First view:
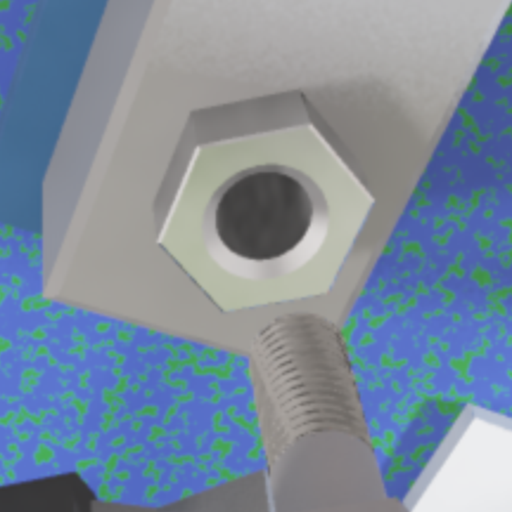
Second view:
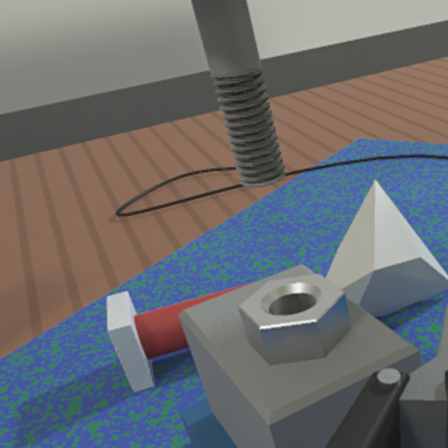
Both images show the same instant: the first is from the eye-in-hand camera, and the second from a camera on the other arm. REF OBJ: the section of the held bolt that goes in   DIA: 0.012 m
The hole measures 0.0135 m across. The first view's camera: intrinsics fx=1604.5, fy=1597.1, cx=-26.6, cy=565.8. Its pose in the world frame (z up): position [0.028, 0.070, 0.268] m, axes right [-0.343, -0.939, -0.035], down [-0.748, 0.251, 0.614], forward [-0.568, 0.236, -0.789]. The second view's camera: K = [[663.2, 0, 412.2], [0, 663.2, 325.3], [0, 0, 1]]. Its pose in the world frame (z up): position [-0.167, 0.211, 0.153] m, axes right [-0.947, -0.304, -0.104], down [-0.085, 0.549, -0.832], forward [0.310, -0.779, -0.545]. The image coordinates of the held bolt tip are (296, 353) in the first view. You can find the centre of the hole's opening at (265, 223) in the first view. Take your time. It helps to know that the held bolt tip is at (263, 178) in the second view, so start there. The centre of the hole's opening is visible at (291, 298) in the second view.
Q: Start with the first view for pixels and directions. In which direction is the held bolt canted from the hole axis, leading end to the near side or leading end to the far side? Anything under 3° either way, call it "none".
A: none
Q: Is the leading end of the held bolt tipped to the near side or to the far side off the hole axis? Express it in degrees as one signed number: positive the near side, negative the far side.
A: 0
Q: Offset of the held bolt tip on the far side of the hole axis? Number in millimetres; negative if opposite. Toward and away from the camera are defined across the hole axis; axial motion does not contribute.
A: 0
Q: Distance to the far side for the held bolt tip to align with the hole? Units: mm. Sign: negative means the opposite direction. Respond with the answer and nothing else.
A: 0
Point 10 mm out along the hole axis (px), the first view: (273, 256)
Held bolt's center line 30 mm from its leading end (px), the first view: (328, 494)
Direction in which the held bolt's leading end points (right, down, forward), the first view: [0.05, -0.61, 0.79]
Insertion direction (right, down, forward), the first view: [0.03, -0.61, 0.79]
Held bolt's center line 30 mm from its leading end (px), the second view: (232, 53)
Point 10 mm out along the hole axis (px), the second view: (283, 267)
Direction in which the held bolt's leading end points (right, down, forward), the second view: [0.11, 0.83, 0.55]
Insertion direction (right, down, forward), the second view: [0.10, 0.83, 0.55]
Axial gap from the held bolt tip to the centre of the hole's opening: 35 mm
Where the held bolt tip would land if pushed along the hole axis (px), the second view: (291, 299)
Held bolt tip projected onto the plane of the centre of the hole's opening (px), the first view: (265, 224)
